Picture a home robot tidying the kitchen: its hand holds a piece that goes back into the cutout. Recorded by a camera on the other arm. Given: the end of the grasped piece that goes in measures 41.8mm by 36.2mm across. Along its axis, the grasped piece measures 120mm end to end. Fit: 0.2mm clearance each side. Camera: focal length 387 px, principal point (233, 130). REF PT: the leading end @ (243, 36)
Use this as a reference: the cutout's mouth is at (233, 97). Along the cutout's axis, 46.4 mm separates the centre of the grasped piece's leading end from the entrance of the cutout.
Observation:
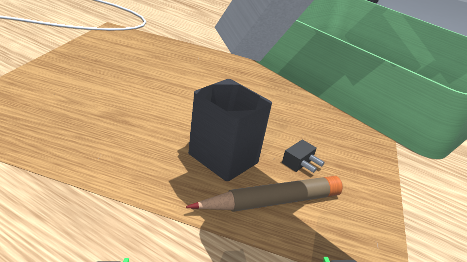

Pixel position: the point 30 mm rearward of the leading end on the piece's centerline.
(267, 4)
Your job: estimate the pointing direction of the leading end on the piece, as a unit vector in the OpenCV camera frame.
[-0.47, 0.46, 0.76]
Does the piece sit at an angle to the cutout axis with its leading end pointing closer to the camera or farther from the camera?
Farther
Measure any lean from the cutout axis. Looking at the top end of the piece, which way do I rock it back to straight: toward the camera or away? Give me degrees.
Away from the camera, 21.4°
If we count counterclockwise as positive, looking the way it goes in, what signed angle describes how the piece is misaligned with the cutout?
-4.5°
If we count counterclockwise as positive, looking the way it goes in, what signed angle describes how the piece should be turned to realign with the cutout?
4.5°
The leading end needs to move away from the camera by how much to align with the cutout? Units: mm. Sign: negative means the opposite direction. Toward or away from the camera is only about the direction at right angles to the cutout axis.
0
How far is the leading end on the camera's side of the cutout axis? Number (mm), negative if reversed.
0
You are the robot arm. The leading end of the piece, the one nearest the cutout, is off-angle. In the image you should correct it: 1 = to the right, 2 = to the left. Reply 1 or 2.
1
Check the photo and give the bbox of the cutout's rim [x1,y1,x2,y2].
[206, 84, 259, 111]
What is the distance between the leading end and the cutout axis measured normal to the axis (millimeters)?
0 mm
